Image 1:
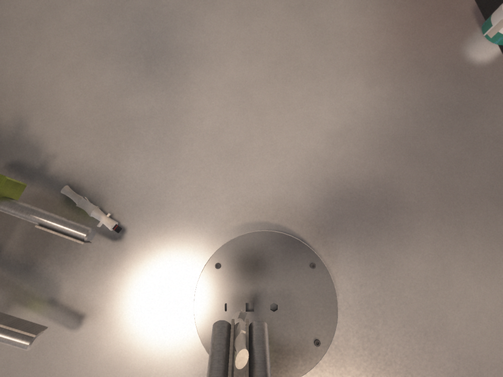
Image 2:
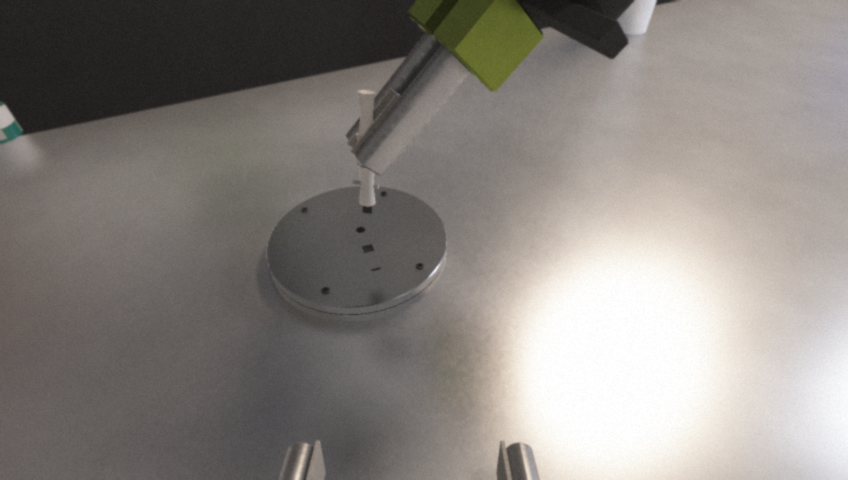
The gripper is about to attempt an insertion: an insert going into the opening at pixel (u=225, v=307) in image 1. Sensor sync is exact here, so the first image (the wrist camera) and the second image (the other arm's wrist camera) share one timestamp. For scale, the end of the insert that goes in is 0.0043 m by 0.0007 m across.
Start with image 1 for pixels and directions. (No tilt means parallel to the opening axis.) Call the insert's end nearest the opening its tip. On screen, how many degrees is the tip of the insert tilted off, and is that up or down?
5°, up
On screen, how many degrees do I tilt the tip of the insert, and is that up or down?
5°, down
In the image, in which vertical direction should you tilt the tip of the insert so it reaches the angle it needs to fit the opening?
Down
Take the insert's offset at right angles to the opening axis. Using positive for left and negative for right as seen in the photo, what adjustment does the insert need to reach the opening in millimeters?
+8.9 mm
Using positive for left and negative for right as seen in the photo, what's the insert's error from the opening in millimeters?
-8.9 mm
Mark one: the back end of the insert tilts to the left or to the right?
right
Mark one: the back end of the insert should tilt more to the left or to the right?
left
